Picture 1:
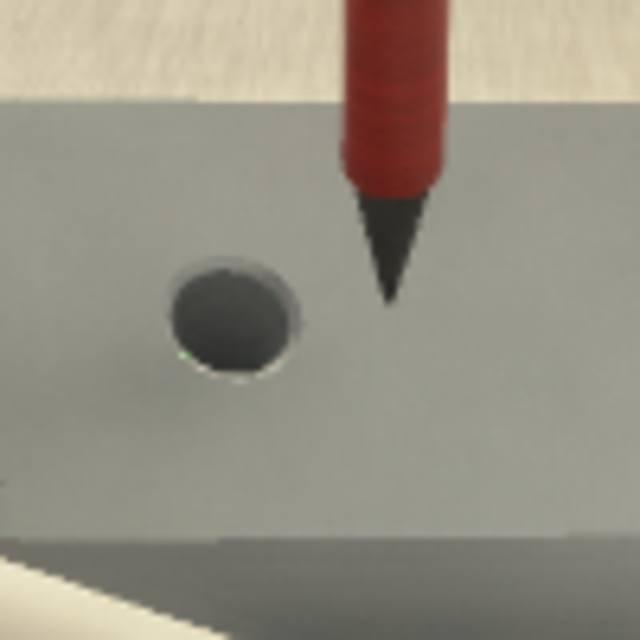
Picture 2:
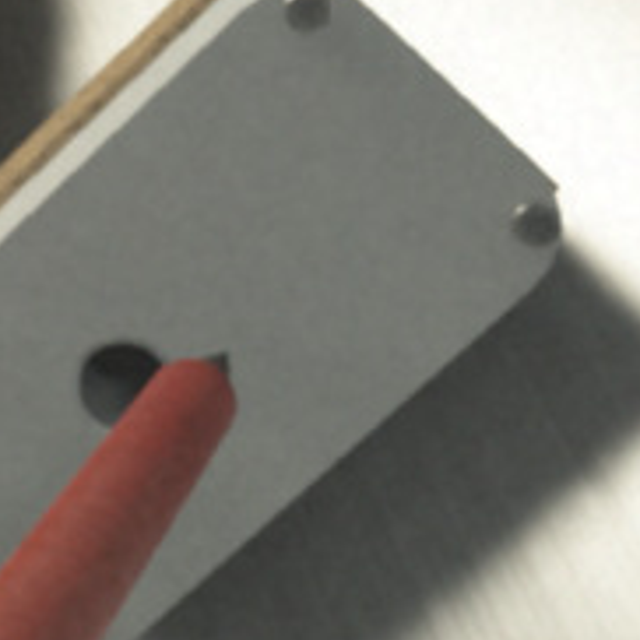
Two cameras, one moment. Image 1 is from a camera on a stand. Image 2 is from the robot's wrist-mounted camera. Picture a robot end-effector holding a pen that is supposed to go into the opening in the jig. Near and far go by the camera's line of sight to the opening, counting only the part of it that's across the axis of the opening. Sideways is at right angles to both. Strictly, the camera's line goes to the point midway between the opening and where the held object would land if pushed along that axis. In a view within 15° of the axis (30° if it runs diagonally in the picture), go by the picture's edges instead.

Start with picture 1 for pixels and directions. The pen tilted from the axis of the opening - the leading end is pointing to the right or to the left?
right

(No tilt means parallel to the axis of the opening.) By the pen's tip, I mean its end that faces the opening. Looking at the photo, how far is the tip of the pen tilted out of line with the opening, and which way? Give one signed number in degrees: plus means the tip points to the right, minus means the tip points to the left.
14°

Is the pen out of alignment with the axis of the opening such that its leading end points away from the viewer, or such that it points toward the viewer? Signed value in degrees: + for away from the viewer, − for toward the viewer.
-3

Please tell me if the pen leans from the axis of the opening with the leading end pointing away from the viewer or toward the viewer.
toward

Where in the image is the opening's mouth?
[232, 316]

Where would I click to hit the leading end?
[389, 301]

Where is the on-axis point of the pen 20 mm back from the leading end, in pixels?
[392, 166]

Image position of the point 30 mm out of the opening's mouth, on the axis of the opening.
[299, 152]

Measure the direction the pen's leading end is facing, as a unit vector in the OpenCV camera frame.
[0.02, 0.66, 0.75]

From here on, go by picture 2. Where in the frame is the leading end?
[224, 355]

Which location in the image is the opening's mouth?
[124, 389]

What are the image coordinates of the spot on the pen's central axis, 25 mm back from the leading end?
[186, 410]

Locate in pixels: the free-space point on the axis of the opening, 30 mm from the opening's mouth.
[134, 457]

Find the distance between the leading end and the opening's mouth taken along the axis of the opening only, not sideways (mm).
8.6 mm

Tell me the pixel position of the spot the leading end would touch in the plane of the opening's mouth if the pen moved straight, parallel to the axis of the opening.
[218, 339]

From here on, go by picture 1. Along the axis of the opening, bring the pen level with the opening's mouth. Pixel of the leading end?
[368, 346]

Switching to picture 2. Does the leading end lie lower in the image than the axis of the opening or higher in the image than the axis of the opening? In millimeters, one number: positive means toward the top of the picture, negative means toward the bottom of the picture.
7.1
